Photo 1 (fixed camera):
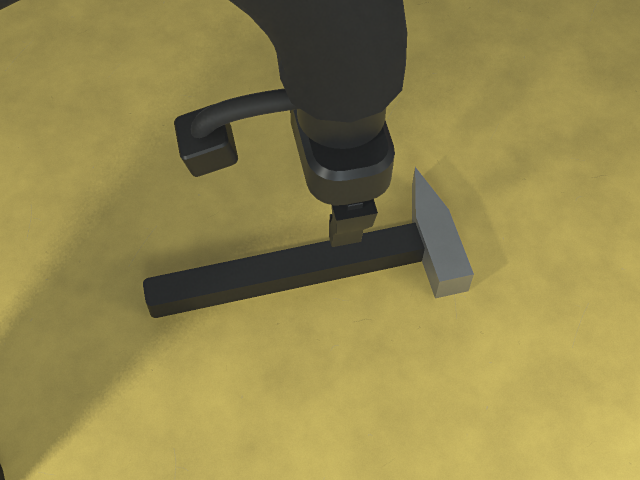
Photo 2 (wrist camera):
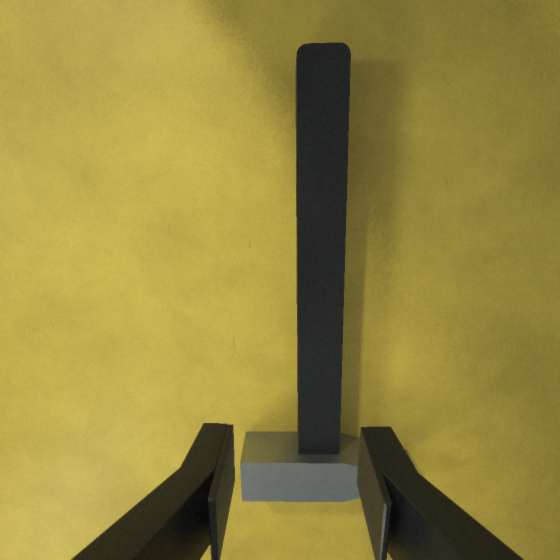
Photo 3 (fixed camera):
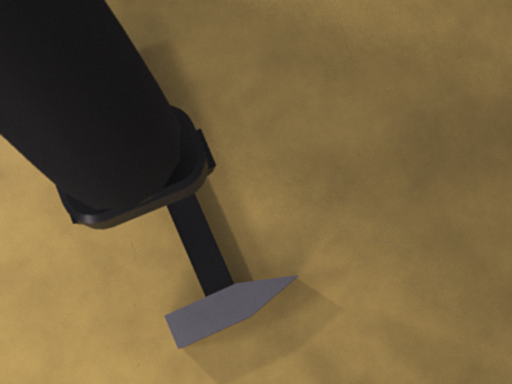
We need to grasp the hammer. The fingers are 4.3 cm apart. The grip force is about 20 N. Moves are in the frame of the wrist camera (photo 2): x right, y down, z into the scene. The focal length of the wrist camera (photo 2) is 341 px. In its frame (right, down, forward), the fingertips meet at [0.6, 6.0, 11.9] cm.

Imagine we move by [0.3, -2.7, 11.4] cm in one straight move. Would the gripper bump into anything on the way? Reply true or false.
true

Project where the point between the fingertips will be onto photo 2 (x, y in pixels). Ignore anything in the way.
[292, 328]

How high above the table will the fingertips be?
0.3 cm
